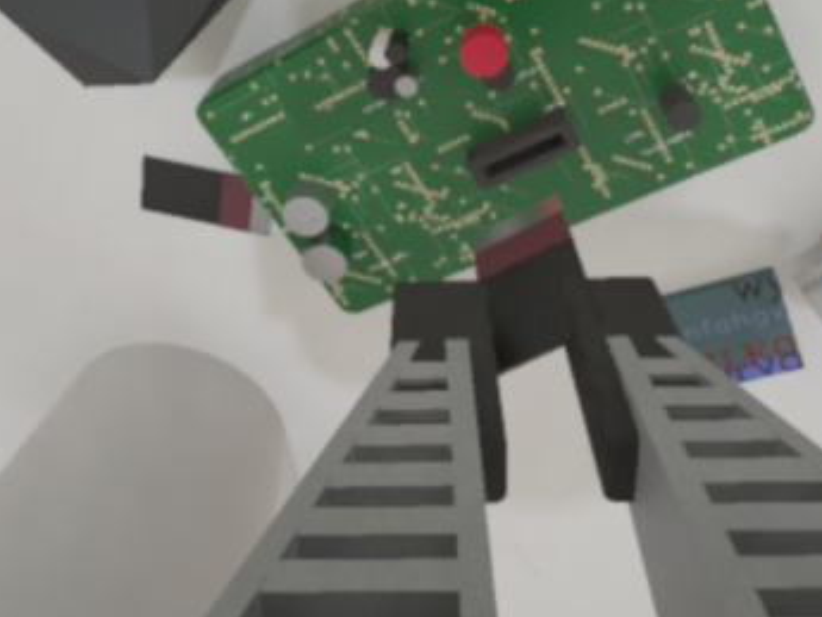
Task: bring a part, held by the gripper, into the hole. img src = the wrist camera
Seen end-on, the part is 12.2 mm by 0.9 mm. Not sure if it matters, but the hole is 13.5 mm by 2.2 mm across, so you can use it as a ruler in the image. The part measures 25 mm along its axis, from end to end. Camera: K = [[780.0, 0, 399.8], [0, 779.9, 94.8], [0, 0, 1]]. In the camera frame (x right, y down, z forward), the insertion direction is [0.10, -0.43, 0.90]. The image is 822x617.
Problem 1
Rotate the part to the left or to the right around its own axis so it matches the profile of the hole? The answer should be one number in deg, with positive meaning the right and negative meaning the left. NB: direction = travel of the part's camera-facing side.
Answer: 1
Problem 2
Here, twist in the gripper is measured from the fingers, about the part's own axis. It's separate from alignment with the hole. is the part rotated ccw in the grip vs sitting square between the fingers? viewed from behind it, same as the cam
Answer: yes
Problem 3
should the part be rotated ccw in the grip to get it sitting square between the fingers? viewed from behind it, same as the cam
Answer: no
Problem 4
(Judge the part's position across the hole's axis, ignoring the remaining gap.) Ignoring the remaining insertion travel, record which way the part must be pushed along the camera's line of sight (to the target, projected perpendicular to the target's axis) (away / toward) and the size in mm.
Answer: Away, 4 mm
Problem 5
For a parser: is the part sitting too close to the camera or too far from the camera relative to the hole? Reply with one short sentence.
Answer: It is too close to the camera.
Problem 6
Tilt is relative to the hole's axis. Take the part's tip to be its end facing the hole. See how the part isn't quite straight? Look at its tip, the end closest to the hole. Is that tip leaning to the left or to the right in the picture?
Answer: Left
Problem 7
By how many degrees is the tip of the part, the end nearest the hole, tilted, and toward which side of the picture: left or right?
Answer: 5° to the left
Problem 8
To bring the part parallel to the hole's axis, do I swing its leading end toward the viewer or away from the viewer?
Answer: Toward
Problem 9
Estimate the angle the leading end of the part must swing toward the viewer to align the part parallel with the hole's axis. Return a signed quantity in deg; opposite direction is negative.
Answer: 4
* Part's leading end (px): (515, 218)
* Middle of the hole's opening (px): (522, 157)
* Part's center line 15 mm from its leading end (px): (531, 288)
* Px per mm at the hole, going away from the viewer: 5.7
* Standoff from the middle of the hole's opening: 22 mm
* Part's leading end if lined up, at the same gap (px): (530, 241)
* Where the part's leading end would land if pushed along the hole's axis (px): (510, 136)
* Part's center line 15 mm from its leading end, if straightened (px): (519, 297)
